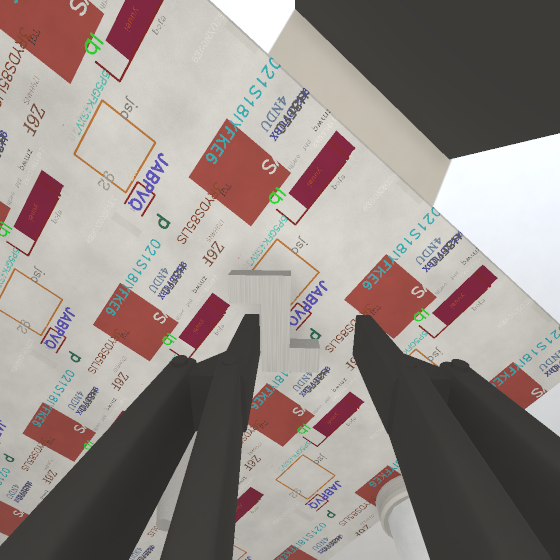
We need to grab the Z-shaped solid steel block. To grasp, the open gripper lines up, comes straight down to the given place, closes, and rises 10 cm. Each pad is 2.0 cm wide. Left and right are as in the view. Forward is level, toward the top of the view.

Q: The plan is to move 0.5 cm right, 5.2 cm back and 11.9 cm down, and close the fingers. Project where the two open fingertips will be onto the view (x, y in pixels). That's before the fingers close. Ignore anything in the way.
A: [278, 323] and [324, 324]

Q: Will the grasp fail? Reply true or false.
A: true

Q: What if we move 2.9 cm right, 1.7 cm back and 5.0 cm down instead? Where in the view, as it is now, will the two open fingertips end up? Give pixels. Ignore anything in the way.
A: [312, 322] and [378, 323]

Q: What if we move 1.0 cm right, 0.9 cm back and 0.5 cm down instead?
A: [282, 347] and [371, 348]

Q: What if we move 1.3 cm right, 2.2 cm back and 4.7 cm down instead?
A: [287, 330] and [354, 330]

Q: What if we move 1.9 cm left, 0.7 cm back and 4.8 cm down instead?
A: [236, 307] and [304, 308]
